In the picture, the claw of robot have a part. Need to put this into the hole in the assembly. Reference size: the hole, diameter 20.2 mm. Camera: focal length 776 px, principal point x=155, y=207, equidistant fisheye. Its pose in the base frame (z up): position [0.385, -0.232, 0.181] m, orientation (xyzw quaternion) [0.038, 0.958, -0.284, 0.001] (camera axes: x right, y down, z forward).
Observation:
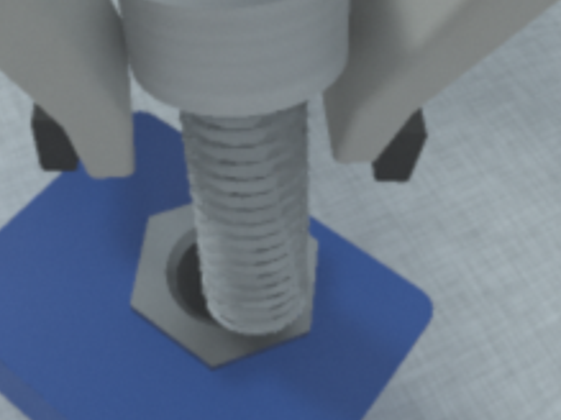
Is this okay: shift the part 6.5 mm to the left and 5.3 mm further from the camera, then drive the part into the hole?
Not yet. Tilt the part's top 8.7° to the right and 10.6° nearer to the camera, pivoting on its bottom. Then make that move, and slide it straight in.
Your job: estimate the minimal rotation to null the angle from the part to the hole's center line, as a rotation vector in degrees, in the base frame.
[-12, -6, 0]
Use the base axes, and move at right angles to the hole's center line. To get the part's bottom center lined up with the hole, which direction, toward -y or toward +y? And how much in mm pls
6.8 mm -y
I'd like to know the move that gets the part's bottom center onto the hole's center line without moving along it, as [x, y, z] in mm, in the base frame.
[4.8, -6.8, 0.0]
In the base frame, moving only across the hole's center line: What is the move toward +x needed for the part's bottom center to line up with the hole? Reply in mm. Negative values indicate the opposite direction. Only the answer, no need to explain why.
+4.8
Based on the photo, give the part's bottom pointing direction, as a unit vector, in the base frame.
[-0.10, 0.22, -0.97]
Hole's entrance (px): x=226, y=272
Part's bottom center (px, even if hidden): x=256, y=295
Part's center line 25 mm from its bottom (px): x=250, y=203
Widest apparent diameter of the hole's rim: 102 px
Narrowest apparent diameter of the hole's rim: 89 px
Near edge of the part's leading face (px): x=249, y=333
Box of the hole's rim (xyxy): [175, 228, 277, 318]
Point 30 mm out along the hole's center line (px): x=236, y=185
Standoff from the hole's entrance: 2.3 mm
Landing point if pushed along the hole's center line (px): x=255, y=300
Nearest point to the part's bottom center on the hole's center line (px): x=227, y=266
